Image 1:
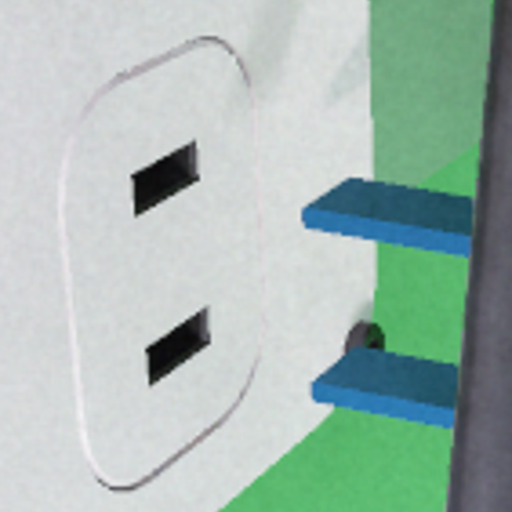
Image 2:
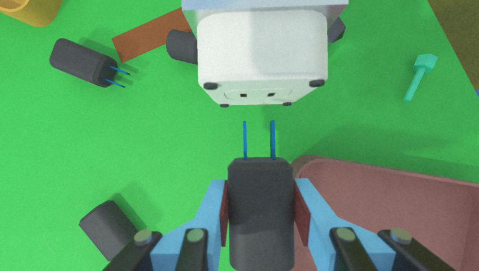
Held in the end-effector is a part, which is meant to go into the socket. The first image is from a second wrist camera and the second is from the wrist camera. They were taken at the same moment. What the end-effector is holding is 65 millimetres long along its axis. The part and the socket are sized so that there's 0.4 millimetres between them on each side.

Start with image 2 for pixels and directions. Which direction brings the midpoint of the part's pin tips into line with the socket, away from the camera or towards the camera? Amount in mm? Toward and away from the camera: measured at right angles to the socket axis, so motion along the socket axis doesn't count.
0.0 mm
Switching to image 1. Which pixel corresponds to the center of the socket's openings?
[172, 263]
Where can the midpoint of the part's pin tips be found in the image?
[326, 288]
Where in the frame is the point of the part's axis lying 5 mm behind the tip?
[393, 300]
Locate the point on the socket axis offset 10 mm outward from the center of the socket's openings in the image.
[301, 287]
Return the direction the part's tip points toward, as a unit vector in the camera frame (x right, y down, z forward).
[-0.96, -0.17, 0.24]
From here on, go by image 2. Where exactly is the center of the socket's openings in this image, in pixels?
[257, 95]
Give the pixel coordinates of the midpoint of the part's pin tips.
[258, 120]
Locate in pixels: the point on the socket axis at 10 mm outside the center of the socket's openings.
[257, 116]
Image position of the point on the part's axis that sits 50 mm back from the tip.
[260, 228]
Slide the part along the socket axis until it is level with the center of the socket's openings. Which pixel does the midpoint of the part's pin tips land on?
[257, 95]
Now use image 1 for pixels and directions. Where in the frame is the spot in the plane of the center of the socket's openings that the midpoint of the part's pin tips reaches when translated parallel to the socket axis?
[172, 260]
